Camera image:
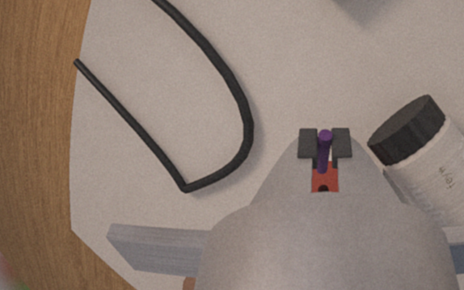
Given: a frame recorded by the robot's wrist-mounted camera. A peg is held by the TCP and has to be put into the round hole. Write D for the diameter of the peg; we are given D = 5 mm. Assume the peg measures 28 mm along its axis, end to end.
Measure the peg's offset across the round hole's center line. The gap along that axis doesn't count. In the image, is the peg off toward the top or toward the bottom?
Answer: Top
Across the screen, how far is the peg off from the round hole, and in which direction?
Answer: 2 mm to the right
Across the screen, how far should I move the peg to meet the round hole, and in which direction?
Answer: 2 mm to the left
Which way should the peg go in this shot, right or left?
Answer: It should go left.
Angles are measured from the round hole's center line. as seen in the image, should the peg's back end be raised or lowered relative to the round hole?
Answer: it should be lowered.
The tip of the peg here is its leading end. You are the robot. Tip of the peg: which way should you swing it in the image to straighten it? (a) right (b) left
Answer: a
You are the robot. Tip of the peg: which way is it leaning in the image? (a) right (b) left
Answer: b
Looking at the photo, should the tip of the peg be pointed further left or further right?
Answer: It should be pointed further right.
